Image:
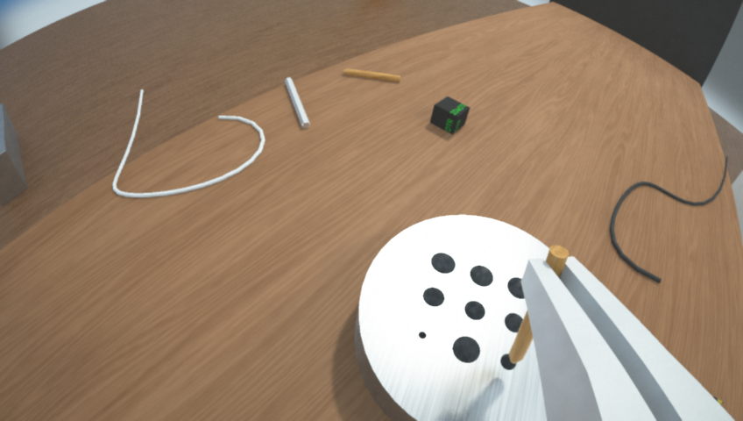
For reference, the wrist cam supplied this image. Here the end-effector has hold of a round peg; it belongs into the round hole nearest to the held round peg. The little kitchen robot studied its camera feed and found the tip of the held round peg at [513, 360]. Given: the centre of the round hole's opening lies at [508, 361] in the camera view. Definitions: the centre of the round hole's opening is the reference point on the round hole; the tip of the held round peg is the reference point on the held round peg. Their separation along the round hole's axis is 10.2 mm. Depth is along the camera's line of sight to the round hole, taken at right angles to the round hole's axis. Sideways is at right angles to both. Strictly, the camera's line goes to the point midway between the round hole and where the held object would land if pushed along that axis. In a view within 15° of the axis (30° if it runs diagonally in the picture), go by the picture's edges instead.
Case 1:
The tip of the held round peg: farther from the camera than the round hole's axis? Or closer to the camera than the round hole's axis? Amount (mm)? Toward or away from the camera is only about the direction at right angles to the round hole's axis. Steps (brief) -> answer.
Tip at [513, 360], round hole at [508, 361]
Gap along the axis ≈ 10.2 mm
Pushed straight in, it lands at [504, 368]
Its miss has a component of 7.2 px closer to the camera
Scale that way ≈ 1.85 px/mm
Offset = 7.2 / 1.85 = 3.9 mm
Final answer: 3.9 mm closer
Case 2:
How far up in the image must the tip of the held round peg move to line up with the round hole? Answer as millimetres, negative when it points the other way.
1.1
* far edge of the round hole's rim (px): [514, 357]
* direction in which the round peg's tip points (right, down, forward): [-0.01, 0.85, 0.53]
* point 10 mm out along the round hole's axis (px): [517, 354]
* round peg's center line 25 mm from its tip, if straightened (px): [540, 337]
